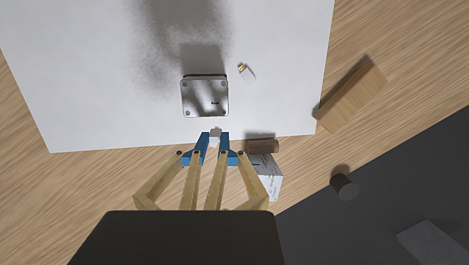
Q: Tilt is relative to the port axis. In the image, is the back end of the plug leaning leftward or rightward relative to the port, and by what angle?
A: Leftward, 5.8°
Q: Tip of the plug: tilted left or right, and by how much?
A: Right by 5.8°
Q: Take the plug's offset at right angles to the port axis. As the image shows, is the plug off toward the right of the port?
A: Yes
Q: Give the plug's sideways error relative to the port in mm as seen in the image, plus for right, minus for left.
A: +1.7 mm
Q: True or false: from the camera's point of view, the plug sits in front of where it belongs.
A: False
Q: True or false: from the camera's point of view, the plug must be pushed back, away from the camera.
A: False
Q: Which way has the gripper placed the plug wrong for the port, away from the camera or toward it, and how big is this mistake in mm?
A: Away from the camera, 32.0 mm.
